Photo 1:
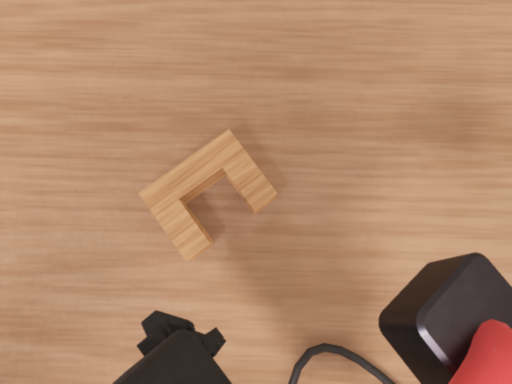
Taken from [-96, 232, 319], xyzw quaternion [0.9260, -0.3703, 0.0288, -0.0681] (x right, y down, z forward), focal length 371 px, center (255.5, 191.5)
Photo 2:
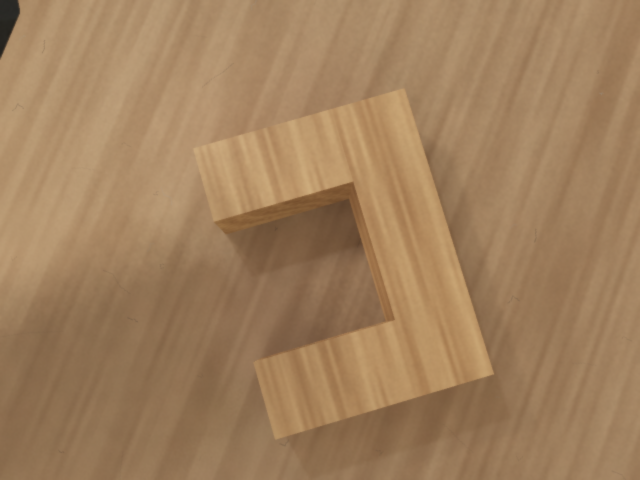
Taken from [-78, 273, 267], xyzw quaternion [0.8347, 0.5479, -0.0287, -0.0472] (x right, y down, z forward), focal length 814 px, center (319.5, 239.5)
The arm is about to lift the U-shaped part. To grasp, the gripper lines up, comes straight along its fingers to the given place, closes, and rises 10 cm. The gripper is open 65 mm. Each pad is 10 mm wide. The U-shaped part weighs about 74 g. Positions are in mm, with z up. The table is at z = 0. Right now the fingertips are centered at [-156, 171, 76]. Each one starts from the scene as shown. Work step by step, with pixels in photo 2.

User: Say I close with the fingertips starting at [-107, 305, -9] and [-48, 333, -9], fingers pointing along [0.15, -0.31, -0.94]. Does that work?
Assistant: Open fingertips: [369, 215] and [515, 340]
Their height above the table: -9 mm
Way in: a finger hits the U-shaped part at [395, 124].
Answer: No.

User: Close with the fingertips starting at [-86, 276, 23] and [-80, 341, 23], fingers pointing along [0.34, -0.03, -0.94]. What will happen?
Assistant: Open fingertips: [314, 304] and [518, 234]
Their height above the table: 23 mm
Way in: clear.
The fingers overlap it by 11 mm from their tips.
Width at the pads: 22 mm
Once gripped, the pads press on it head-on.
Weight: about 74 g
Center of mass: [355, 259]
The pads can hold that.
Answer: It's held firmly, and lifts cleanly.
